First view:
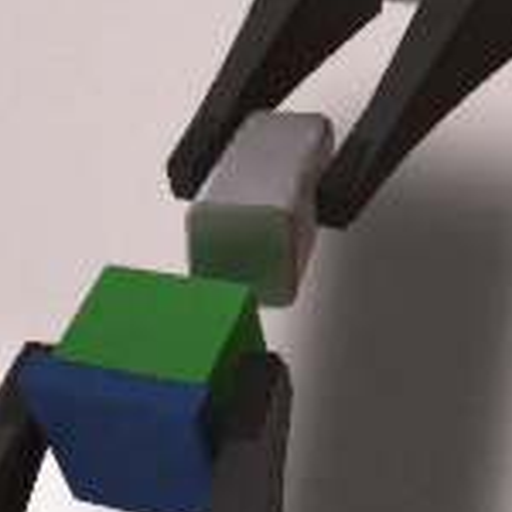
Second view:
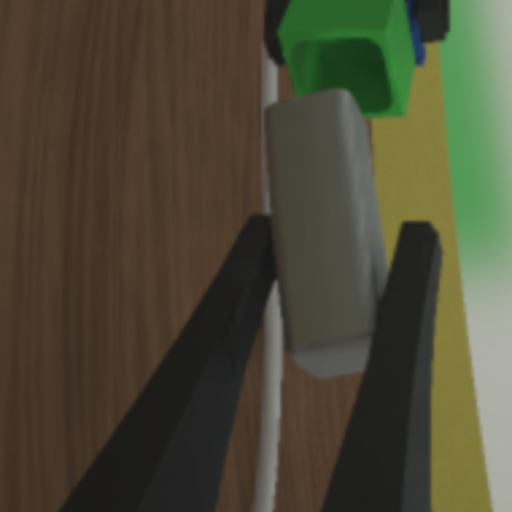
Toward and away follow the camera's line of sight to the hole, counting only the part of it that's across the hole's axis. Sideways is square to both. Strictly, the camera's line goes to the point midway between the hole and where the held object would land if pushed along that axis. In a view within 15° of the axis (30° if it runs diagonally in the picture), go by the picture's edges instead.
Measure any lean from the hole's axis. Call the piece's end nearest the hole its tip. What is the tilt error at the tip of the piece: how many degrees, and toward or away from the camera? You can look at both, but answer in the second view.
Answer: 12° toward the camera
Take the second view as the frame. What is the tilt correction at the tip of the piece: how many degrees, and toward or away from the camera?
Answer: 12° away from the camera
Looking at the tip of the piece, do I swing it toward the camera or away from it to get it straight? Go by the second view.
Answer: Away
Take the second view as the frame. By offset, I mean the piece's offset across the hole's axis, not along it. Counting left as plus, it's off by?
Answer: 3 mm
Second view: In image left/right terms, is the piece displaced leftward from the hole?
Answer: Yes
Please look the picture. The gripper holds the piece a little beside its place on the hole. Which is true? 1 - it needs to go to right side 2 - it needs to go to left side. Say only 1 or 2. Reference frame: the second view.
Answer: 1
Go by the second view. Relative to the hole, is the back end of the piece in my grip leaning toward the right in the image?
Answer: Yes
